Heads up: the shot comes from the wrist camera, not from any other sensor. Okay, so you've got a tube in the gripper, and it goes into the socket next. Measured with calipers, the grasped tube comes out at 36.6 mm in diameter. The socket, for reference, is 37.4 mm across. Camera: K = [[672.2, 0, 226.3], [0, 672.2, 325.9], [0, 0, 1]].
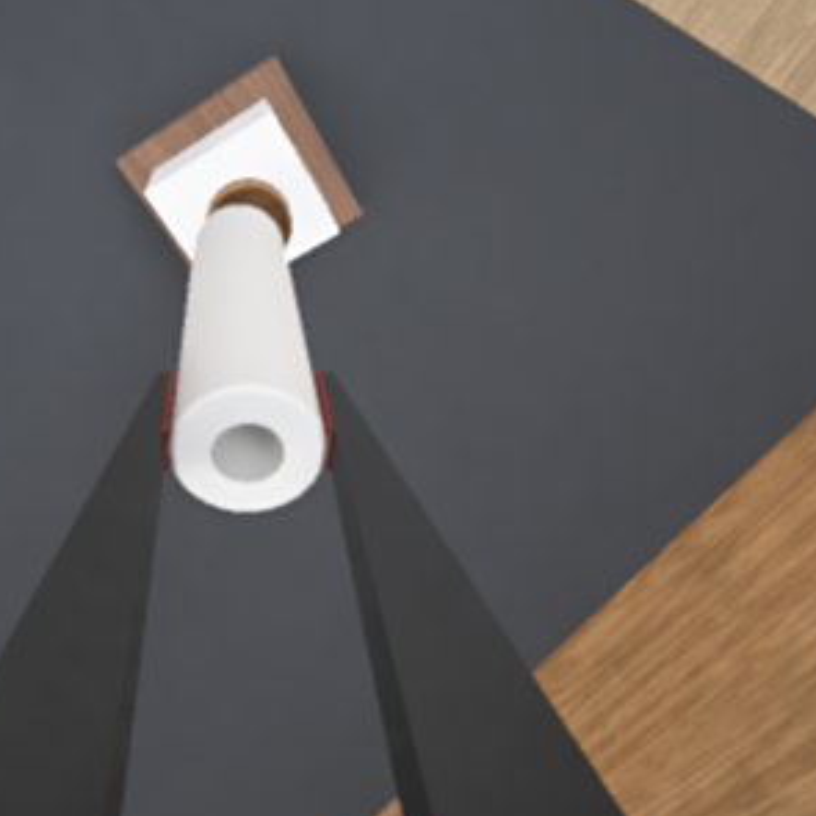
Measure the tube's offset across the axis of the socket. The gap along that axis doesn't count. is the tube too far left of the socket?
yes

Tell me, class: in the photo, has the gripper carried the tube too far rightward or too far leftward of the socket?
It has carried it too far leftward.

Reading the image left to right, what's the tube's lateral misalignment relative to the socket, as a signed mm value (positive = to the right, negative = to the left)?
-5 mm
